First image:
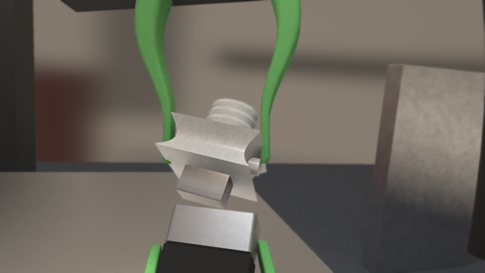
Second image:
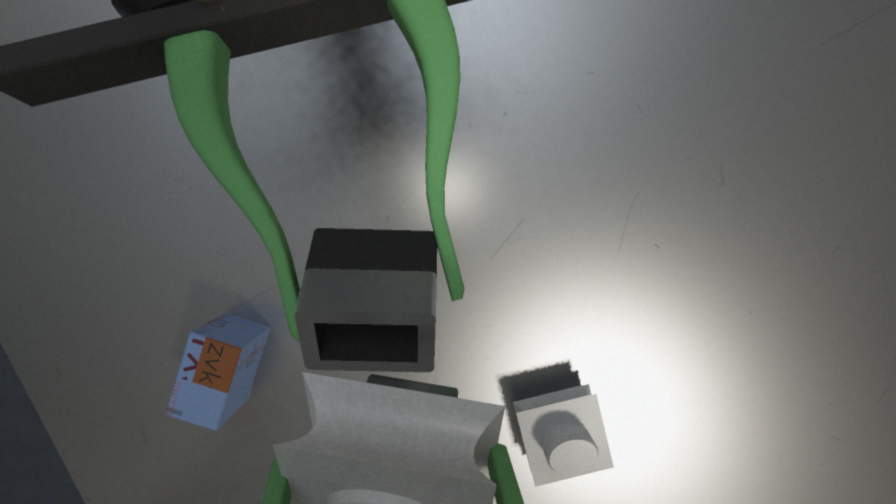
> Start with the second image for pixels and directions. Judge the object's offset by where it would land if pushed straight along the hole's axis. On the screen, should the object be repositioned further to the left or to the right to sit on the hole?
It should be repositioned further to the left.
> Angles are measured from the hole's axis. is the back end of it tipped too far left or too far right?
left
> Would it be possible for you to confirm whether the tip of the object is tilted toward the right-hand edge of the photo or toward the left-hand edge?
It is tilted toward the right-hand edge.
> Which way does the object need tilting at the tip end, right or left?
Left
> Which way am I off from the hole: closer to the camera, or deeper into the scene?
Deeper into the scene.
